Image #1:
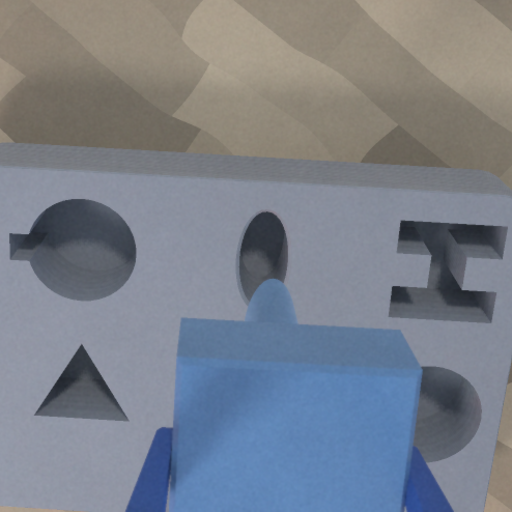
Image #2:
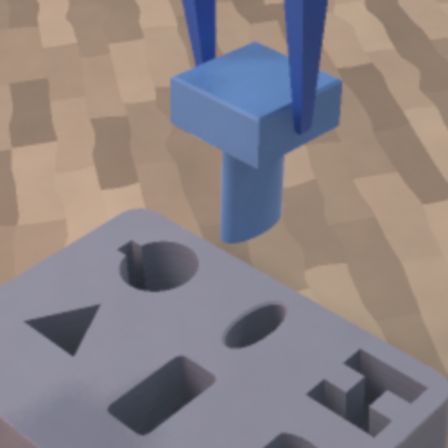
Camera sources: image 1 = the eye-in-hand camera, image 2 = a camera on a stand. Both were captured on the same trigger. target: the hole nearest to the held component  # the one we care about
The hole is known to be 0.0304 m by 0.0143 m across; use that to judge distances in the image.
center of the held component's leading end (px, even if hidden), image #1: (268, 333)
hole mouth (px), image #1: (263, 261)
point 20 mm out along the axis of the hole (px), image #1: (265, 290)
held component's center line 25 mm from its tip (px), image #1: (275, 380)
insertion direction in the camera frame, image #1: [0.03, -0.31, 0.95]
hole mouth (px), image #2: (255, 324)
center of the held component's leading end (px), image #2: (251, 228)
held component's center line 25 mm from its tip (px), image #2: (253, 168)
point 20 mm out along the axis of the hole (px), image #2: (253, 283)
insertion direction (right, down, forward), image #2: [0.03, 0.84, 0.54]
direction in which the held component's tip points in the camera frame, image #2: [-0.04, 0.86, 0.51]
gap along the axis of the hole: 45.4 mm
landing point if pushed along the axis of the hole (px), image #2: (255, 324)
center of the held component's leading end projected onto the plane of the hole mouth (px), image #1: (264, 261)

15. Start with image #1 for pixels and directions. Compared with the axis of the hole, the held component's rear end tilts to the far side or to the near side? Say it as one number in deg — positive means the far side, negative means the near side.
-4

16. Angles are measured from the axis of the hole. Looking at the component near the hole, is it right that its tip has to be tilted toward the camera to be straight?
Yes

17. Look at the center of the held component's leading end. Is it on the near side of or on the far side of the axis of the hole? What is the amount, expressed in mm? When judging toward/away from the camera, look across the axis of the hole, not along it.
0.0 mm

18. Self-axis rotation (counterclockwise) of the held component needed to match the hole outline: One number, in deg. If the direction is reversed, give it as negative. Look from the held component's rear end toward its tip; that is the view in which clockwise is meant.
0

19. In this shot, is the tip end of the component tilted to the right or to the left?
It's tilted to the left.
